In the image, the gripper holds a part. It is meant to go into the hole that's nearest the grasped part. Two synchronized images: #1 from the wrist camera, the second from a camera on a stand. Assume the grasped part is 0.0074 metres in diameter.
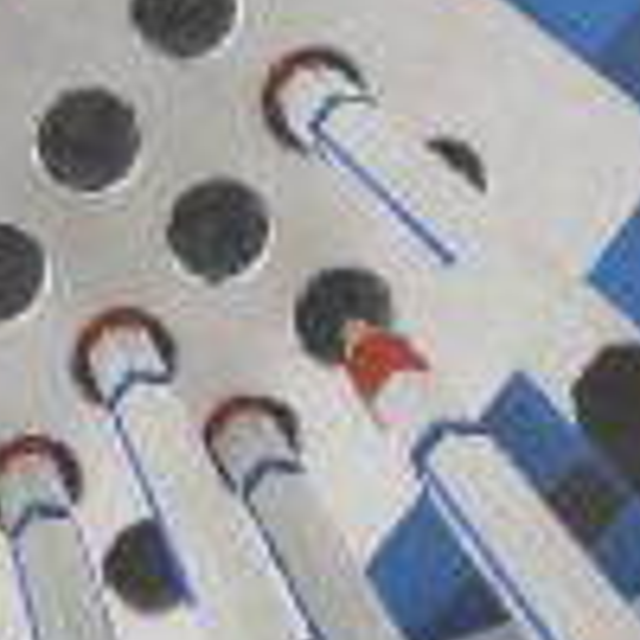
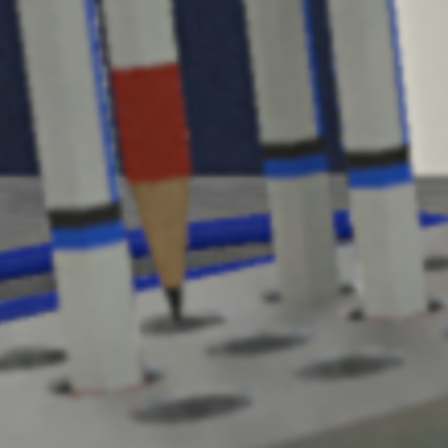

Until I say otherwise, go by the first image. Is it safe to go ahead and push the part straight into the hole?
Yes. It's lined up and straight, so guide it straight in.
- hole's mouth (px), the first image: (344, 319)
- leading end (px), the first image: (344, 319)
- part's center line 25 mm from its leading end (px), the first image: (406, 398)
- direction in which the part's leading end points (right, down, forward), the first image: [0.00, -0.29, 0.96]
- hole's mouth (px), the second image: (177, 322)
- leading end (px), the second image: (177, 320)
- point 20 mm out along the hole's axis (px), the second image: (152, 129)
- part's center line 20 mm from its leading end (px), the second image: (152, 128)
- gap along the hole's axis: 0 mm
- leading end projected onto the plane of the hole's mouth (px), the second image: (177, 322)
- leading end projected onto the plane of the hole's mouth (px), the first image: (344, 319)
